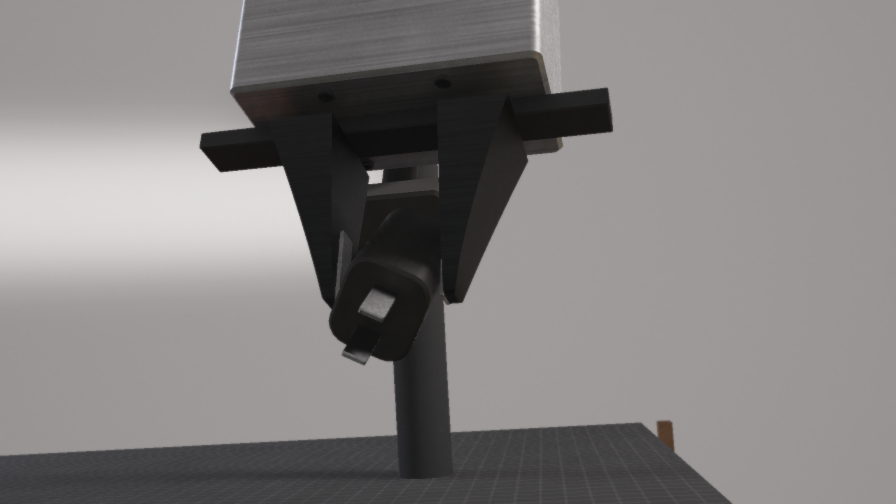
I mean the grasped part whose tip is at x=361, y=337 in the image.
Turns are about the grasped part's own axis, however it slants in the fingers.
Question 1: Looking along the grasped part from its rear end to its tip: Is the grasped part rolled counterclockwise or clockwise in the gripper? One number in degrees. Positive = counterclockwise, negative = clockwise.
30
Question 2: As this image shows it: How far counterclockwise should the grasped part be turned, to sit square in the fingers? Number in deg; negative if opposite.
30
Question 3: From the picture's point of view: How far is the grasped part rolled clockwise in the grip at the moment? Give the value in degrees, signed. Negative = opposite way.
30
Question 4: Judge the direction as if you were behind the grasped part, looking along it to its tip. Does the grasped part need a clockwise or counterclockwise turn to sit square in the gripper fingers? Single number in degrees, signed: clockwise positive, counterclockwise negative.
30
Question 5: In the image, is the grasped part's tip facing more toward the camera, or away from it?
toward
